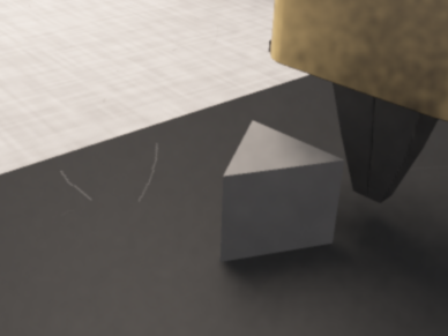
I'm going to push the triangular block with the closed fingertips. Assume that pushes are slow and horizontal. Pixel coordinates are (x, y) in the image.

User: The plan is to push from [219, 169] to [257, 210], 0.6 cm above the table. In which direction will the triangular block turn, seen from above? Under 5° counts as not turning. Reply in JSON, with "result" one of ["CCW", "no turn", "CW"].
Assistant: {"result": "CW"}
